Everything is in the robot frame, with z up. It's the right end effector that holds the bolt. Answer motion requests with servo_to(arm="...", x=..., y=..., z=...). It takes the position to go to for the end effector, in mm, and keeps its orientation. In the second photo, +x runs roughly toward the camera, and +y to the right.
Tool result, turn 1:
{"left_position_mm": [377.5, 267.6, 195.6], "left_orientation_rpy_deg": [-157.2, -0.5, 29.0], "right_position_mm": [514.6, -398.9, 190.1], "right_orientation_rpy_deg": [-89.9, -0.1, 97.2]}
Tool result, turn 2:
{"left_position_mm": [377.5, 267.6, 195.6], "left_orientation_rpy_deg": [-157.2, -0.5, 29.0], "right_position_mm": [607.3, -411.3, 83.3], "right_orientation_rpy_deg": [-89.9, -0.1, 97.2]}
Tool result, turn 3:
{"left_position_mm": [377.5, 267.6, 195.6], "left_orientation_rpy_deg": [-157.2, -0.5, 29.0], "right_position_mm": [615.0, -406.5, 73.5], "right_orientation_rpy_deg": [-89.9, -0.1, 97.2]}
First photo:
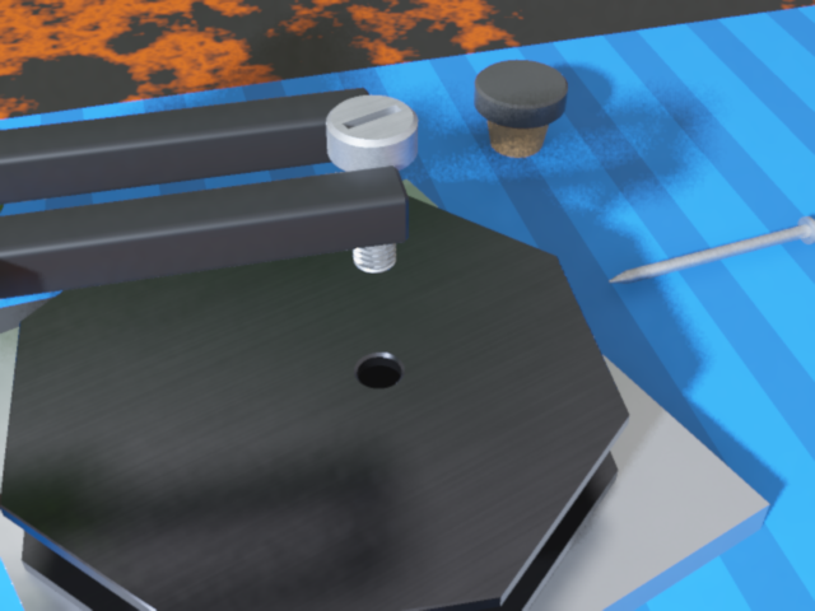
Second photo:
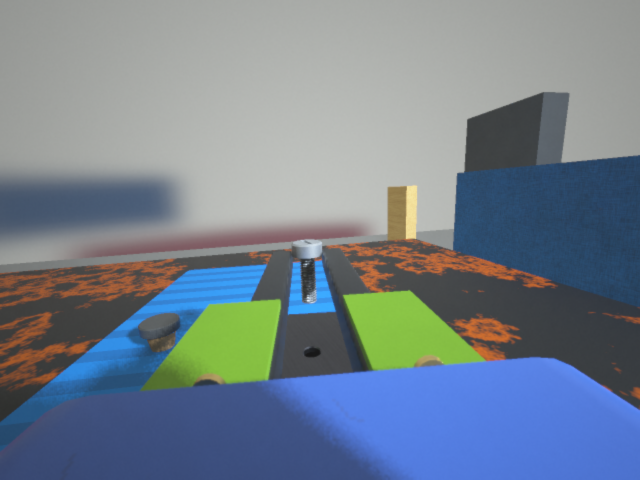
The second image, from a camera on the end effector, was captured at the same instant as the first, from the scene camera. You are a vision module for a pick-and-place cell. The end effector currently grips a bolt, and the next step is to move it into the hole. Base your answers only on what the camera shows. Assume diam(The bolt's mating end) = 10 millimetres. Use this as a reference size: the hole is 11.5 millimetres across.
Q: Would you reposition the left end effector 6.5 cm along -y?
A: servo_to(arm="left", x=377.5, y=202.6, z=195.6)
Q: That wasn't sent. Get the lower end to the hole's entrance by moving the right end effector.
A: servo_to(arm="right", x=614.5, y=-406.5, z=37.0)
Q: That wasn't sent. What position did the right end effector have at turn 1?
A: [514.6, -398.9, 190.1]
